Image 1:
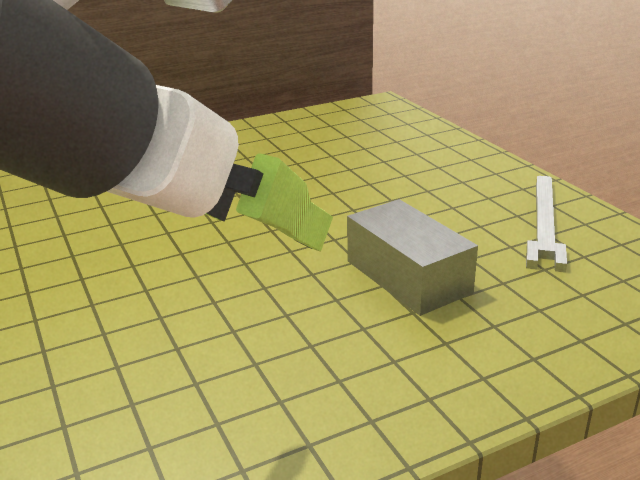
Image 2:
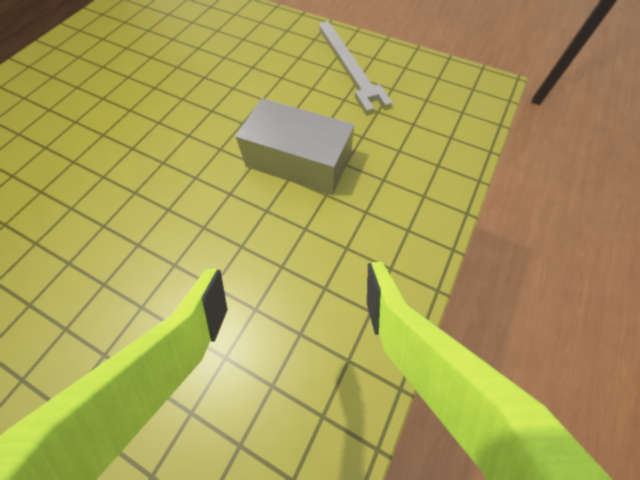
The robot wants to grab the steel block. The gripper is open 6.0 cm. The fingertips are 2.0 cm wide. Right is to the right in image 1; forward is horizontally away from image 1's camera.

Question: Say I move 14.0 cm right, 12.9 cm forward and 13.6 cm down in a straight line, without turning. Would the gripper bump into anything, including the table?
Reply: Yes
